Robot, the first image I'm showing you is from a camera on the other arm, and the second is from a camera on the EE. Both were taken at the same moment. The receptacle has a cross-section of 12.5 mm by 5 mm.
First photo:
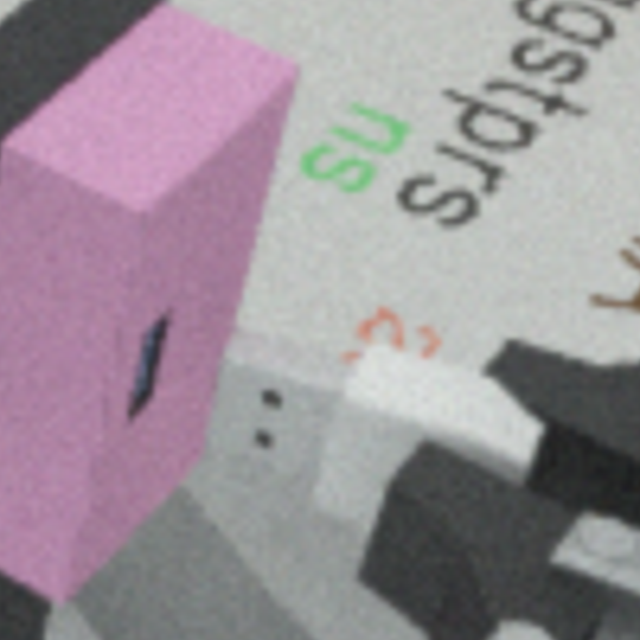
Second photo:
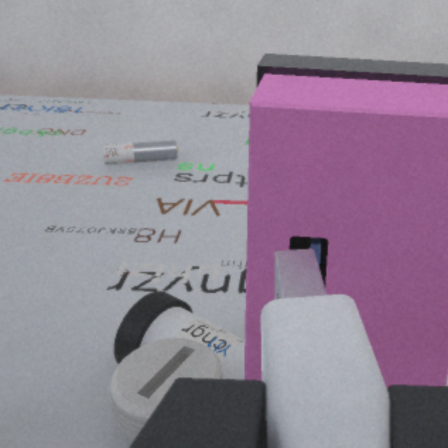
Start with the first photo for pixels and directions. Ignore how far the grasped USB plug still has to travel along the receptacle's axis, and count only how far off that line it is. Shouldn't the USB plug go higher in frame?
No
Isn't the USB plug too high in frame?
Yes
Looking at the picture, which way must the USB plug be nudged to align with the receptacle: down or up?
Down
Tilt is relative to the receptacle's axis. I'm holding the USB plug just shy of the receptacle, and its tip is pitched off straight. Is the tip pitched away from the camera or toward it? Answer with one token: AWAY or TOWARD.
TOWARD
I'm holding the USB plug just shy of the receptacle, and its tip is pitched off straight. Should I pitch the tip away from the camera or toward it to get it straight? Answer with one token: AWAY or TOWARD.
AWAY
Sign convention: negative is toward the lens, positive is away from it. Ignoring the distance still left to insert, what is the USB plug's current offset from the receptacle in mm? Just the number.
-3.1
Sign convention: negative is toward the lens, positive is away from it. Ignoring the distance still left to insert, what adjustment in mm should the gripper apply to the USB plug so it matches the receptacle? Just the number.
3.1
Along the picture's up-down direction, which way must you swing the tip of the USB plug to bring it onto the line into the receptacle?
Upward
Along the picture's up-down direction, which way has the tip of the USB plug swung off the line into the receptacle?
Downward
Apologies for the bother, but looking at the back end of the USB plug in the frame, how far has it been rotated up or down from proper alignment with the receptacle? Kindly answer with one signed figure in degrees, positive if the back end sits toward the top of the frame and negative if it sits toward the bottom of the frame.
+9°
